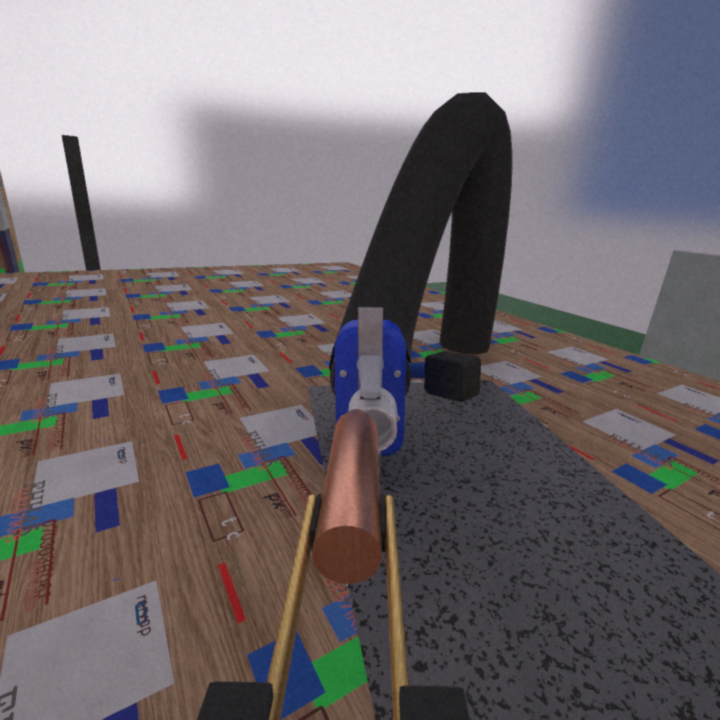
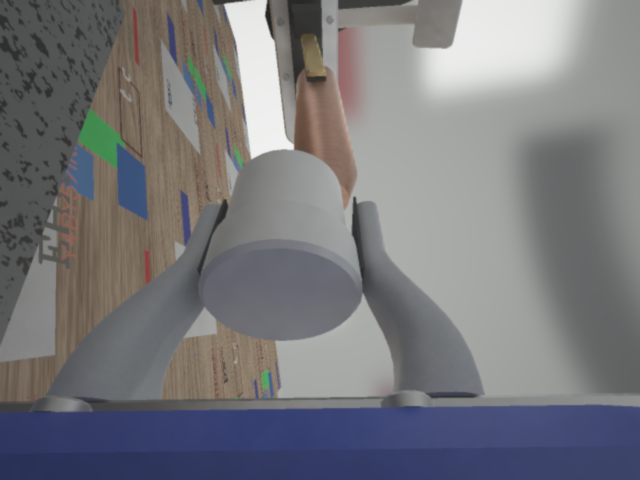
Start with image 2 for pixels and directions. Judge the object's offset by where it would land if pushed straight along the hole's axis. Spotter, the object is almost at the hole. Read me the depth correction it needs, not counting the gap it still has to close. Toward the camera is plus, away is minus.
+8.6 mm
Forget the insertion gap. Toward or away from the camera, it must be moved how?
Toward the camera
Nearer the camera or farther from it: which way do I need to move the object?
Nearer the camera.
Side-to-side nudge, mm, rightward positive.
-11.1 mm
